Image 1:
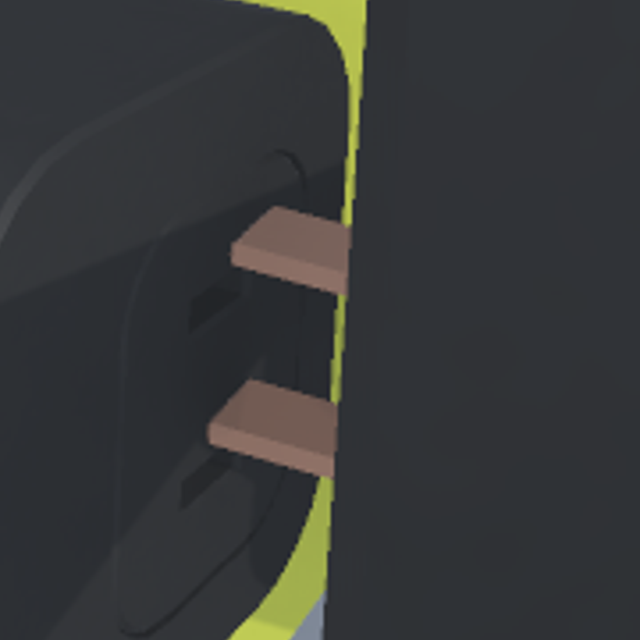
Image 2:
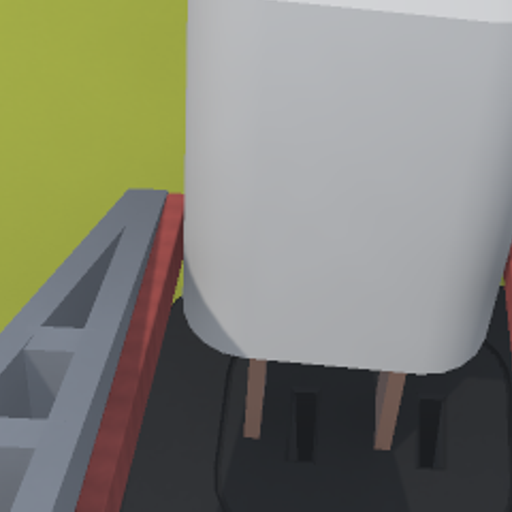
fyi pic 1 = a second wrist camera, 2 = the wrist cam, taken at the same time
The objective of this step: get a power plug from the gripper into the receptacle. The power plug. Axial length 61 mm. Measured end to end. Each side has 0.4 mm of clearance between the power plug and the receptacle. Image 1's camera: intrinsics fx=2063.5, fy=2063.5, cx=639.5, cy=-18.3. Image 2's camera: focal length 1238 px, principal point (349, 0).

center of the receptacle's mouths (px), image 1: (216, 388)
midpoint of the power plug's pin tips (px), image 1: (236, 322)
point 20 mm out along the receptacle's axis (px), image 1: (501, 467)
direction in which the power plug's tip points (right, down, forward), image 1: [-0.96, -0.23, 0.16]
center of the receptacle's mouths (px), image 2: (367, 427)
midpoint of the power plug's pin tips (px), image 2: (318, 416)
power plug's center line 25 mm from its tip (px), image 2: (341, 255)
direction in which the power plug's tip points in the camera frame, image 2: [-0.10, 0.77, 0.63]
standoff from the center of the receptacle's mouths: 1.0 mm
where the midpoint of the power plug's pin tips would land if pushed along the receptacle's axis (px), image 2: (318, 421)
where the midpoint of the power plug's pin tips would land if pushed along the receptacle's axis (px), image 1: (223, 318)
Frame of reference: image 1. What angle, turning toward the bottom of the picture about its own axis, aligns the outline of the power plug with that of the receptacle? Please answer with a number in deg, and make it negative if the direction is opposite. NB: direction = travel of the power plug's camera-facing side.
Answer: 0
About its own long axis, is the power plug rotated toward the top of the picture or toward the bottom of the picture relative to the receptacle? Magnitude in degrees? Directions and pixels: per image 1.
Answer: 0°
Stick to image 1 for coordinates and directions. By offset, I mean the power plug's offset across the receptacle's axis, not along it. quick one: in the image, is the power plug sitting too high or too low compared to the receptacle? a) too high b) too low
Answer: a
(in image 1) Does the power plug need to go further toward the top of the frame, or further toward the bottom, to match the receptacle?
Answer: Further toward the bottom
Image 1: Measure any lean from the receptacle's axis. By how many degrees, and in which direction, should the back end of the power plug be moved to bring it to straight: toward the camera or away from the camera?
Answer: 8°, toward the camera
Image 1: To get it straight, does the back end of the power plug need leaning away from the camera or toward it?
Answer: Toward the camera
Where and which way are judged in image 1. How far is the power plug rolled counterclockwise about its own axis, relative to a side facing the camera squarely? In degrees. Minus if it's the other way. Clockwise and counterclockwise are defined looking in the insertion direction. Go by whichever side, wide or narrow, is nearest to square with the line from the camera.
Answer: +30
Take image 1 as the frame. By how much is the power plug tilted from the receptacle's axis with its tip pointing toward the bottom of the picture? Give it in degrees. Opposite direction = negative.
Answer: -1
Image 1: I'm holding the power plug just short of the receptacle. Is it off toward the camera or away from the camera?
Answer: It's off toward the camera.
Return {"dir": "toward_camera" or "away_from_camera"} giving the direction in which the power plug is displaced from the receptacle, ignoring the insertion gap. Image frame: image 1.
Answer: {"dir": "toward_camera"}
